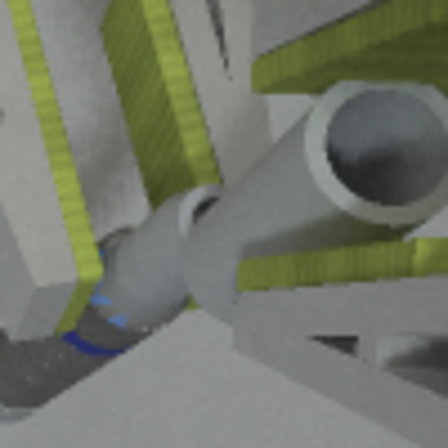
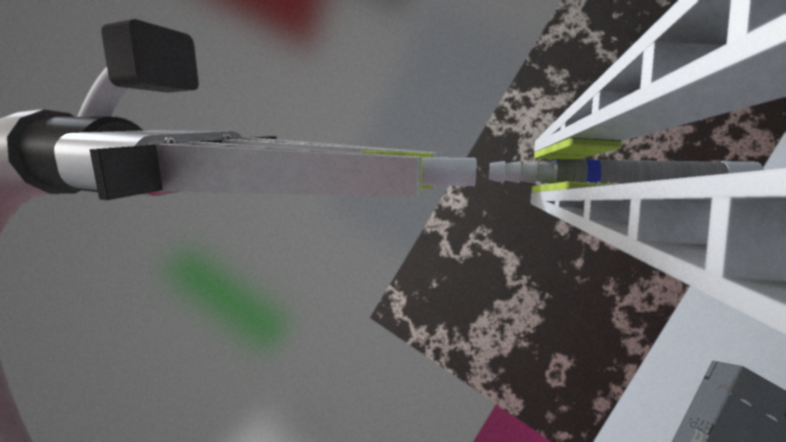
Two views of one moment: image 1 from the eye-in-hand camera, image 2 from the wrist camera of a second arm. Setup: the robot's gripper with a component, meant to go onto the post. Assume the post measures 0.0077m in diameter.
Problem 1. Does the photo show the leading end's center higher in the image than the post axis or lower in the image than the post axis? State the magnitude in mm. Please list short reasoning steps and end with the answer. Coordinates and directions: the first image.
Leading end at (248, 265), post at (215, 220)
Gap along the axis ≈ 5.2 mm
Pushed straight on, it lands at (228, 278)
Its miss has a component of 59.2 px down in the image
Scale that way ≈ 11.93 px/mm
Offset = 59.2 / 11.93 = 5.0 mm
Answer: lower, 5.0 mm
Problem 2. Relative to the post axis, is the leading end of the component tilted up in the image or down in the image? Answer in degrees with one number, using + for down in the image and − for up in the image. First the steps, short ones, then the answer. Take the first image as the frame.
Leading end at (248, 265)
20 mm back along its center line: (343, 185)
If it were straight, that would be at (343, 202)
The difference has a component of 17.9 px up in the image
At about 14.02 px/mm, that's 17.9 / 14.02 = 1.3 mm
Its rear end leans asin(1.3 / 20) = 4° that way, so its leading end points down in the image
Answer: 4
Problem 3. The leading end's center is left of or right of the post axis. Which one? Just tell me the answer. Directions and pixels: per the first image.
right
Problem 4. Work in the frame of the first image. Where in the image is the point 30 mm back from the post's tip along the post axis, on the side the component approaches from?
(354, 114)
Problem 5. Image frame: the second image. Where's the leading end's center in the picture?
(475, 172)
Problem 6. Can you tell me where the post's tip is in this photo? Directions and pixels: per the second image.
(489, 171)
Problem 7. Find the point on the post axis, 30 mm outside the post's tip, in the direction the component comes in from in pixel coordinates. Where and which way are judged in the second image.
(409, 169)
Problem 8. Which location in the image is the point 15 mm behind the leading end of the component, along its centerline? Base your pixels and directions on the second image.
(436, 171)
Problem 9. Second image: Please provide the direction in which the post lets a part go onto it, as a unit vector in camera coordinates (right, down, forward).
[0.98, 0.05, -0.21]
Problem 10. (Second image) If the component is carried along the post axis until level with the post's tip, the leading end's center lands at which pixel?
(489, 172)
